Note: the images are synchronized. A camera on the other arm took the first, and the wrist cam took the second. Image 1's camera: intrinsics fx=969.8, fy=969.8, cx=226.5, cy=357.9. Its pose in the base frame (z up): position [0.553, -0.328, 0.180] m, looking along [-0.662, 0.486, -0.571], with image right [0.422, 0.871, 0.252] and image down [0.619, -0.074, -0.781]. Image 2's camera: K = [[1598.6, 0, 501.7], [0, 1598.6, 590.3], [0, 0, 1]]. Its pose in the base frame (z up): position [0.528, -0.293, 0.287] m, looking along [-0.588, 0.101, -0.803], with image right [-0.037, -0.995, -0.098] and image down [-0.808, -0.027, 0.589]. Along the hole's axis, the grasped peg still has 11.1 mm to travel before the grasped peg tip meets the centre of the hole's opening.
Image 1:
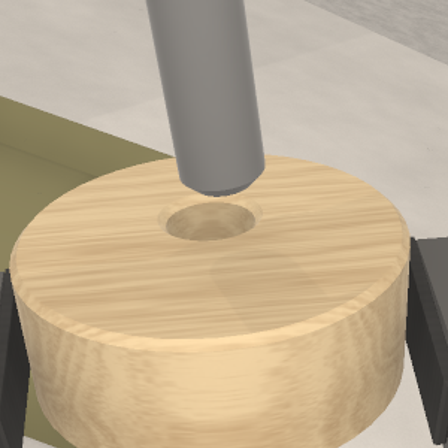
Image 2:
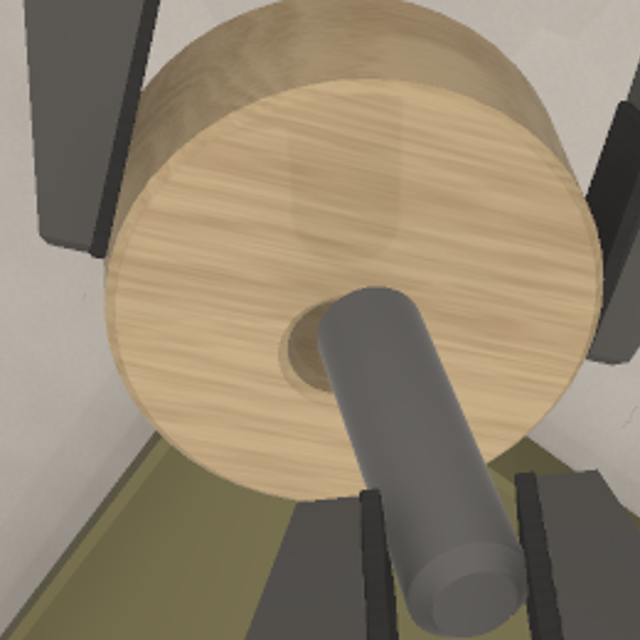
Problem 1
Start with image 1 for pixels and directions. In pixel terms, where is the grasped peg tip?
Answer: (224, 182)
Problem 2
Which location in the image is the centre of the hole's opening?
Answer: (209, 215)
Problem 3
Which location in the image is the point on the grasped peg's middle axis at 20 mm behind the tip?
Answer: (202, 48)
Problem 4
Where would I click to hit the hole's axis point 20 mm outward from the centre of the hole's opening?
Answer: (200, 96)
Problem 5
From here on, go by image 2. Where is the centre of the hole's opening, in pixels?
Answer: (345, 353)
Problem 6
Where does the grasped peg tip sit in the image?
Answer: (366, 323)
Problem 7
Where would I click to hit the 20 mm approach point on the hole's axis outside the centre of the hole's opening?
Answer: (365, 450)
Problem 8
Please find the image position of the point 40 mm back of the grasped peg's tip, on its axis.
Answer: (451, 544)
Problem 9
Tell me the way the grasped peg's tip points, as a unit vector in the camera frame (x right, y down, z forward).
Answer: [-0.27, -0.67, 0.69]
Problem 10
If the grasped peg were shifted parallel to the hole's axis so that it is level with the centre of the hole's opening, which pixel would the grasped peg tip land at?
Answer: (355, 271)
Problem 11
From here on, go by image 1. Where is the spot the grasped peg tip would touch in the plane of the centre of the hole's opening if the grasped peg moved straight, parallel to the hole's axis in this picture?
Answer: (228, 249)
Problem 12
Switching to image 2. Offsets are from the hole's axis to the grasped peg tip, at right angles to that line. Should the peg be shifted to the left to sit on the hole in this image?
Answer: Yes
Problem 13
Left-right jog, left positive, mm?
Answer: 3 mm
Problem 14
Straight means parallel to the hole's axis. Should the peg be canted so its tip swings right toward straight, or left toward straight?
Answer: Right
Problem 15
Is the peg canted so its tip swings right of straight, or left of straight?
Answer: Left
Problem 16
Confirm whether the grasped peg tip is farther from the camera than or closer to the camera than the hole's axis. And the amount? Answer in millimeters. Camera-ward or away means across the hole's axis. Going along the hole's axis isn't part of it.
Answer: closer, 12 mm
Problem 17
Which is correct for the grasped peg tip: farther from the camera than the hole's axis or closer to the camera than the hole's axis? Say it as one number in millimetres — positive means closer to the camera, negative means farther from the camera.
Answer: 12
